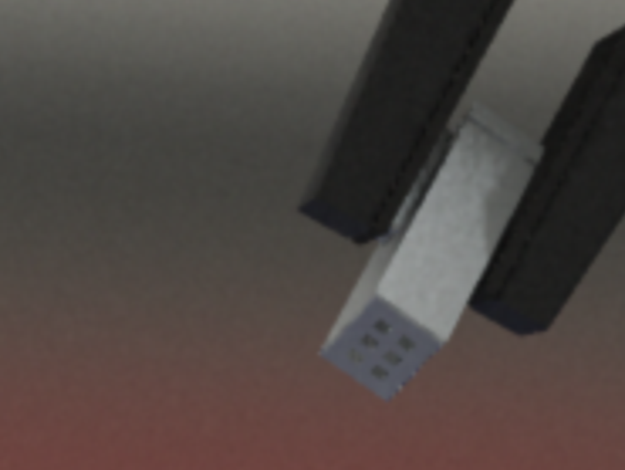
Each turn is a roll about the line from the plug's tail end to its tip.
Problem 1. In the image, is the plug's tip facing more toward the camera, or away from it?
Toward
